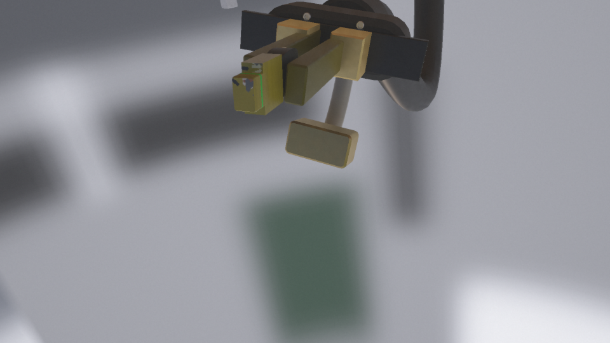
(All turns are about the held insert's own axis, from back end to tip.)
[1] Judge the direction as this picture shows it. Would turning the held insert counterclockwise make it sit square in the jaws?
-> no
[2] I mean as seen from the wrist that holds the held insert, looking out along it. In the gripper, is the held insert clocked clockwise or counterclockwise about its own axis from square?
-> clockwise
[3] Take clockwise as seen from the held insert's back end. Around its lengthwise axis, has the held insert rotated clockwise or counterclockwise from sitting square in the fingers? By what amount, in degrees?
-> 8° clockwise
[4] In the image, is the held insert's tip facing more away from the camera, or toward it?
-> toward
